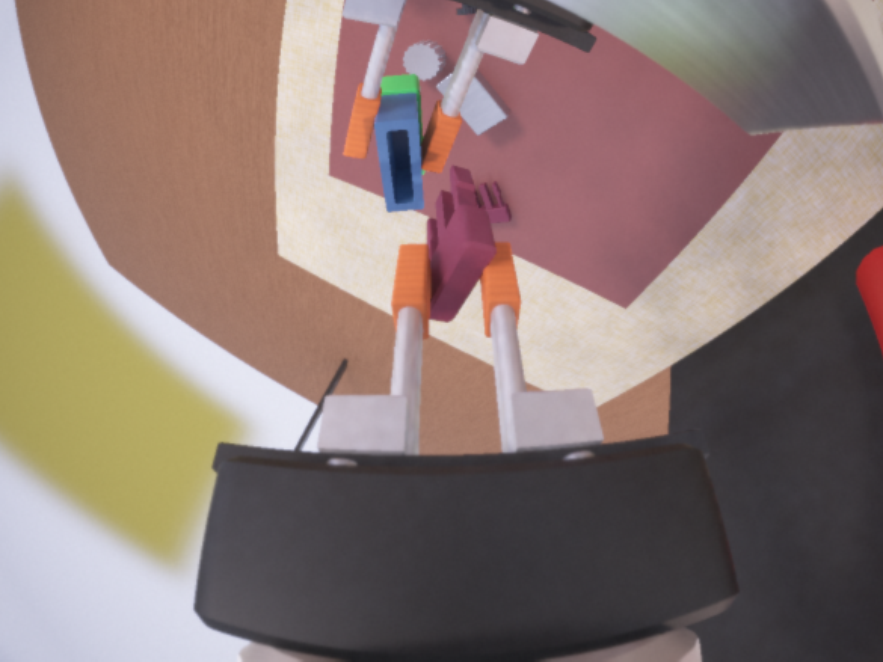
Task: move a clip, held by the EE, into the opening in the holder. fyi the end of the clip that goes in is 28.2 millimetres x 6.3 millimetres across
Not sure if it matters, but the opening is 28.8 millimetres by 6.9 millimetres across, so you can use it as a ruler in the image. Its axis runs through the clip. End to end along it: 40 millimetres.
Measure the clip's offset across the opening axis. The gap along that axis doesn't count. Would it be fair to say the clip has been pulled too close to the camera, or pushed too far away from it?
pushed

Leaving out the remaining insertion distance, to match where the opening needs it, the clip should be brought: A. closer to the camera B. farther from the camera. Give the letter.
A

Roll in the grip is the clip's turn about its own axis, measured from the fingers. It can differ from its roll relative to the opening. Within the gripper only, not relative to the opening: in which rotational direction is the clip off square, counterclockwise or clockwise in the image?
Clockwise

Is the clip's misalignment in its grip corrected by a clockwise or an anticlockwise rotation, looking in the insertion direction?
Anticlockwise

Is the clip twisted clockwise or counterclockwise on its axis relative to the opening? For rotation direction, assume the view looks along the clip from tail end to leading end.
clockwise

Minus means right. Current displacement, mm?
-14.4 mm

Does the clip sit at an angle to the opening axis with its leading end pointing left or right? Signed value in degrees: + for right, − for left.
+1
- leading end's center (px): (447, 197)
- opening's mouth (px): (400, 168)
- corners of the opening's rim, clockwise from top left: (385, 131), (408, 129), (414, 202), (395, 204)
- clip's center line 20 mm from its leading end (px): (451, 237)
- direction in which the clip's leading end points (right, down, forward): [-0.11, -0.78, 0.61]
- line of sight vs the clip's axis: 37°
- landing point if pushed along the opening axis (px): (445, 187)
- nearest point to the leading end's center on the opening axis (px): (400, 178)
